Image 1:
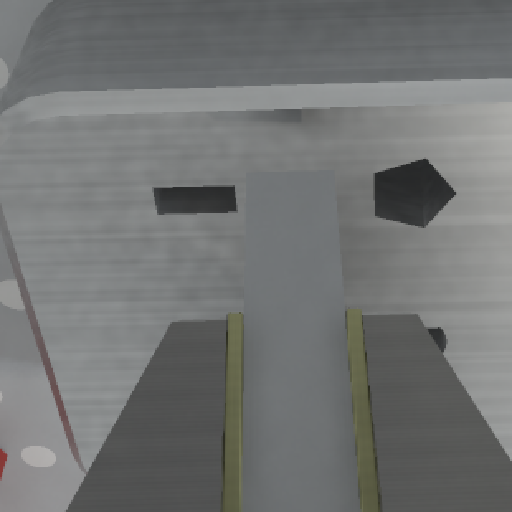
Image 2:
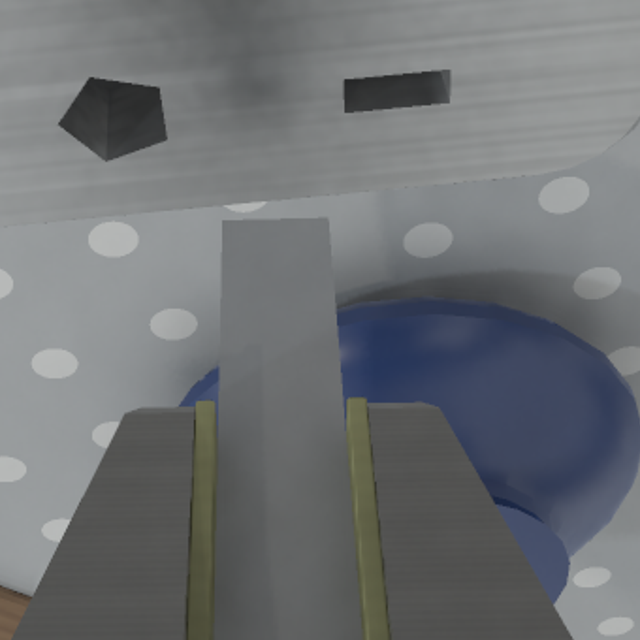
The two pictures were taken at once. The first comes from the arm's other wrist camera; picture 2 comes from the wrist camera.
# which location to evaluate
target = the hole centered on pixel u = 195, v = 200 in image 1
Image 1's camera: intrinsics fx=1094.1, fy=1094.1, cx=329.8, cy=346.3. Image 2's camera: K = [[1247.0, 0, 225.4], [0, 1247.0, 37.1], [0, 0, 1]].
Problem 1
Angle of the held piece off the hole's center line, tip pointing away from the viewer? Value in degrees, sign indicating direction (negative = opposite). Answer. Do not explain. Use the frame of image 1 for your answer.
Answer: -1

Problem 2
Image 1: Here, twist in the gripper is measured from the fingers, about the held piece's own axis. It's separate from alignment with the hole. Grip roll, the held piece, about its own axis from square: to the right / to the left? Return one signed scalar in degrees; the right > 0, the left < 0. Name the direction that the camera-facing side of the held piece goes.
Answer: 0

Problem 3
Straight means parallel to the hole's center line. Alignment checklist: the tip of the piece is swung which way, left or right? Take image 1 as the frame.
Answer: left

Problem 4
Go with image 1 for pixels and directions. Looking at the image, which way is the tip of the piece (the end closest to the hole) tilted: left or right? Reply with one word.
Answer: left

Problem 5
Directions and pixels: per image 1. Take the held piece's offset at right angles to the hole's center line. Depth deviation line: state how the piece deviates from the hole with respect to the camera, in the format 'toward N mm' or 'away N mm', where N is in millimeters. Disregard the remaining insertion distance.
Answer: toward 9.0 mm

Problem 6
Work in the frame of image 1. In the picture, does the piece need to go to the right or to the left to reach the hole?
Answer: It needs to go to the left.

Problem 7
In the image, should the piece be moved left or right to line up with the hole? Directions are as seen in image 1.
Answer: Left

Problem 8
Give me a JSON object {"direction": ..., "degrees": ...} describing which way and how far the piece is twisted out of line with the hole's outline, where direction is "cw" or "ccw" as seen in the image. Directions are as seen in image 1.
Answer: {"direction": "cw", "degrees": 2}

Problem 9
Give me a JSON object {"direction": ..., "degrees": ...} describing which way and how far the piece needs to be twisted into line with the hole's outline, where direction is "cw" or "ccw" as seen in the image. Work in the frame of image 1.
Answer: {"direction": "ccw", "degrees": 2}
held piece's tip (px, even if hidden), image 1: (290, 181)
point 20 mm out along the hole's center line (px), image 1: (173, 331)
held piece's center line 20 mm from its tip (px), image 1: (295, 330)
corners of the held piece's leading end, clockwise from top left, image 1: (251, 173), (328, 171), (328, 189), (253, 191)
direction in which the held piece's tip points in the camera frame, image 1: [-0.05, -0.72, 0.69]
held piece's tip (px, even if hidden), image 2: (275, 229)
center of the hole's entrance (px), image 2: (397, 91)
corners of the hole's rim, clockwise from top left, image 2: (343, 79), (451, 69), (450, 103), (344, 113)
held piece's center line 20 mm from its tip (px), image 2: (282, 442)
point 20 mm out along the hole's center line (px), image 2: (444, 279)
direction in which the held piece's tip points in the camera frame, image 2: [0.01, -0.57, 0.82]
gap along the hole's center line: 7.0 mm
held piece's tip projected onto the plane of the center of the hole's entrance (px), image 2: (269, 169)
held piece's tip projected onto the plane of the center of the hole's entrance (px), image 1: (293, 140)
